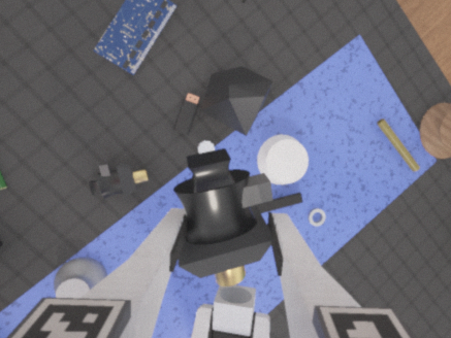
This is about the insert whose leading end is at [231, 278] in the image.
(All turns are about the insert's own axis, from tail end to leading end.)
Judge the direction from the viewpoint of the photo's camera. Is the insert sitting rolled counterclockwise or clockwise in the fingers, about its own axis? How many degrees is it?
13 degrees counterclockwise

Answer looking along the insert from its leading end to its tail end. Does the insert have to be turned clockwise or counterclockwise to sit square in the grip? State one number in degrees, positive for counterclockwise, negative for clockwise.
13

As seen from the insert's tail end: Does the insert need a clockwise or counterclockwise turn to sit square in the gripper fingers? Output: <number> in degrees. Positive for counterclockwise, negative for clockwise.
-13

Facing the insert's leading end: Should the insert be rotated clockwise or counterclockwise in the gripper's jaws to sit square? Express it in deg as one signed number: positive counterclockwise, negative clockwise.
13

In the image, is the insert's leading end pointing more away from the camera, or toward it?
away
